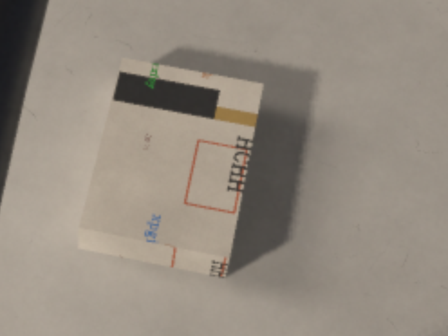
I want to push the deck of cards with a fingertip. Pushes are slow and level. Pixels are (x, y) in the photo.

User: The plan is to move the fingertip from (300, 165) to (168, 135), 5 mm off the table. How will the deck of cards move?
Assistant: It slides, and turns counterclockwise by about 35° (seen from above).
